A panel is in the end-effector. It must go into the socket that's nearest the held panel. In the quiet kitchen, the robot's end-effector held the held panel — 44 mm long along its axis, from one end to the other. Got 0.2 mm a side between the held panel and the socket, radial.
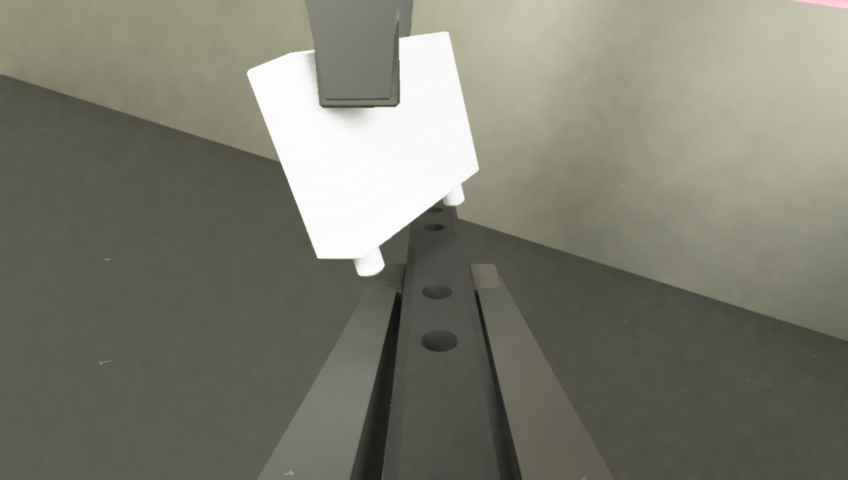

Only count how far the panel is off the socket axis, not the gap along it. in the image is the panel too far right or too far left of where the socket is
too far left
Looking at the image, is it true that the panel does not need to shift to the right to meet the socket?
No
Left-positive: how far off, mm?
4.1 mm
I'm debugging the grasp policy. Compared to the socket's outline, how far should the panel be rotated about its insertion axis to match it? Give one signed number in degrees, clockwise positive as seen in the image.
-31°
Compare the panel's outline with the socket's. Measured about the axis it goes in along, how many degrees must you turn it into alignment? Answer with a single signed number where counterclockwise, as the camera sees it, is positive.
+31 degrees
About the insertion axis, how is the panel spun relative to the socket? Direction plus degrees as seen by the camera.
CW 31°
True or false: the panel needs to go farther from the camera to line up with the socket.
False
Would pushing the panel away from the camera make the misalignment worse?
Yes
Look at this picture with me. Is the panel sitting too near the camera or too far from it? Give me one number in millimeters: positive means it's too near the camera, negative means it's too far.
-2.0 mm
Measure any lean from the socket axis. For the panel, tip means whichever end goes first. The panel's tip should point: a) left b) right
a
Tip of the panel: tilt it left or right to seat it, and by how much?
Left by 15°
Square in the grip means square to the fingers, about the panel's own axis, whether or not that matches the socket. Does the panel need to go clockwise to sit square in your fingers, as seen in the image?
No
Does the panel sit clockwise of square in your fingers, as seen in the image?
Yes
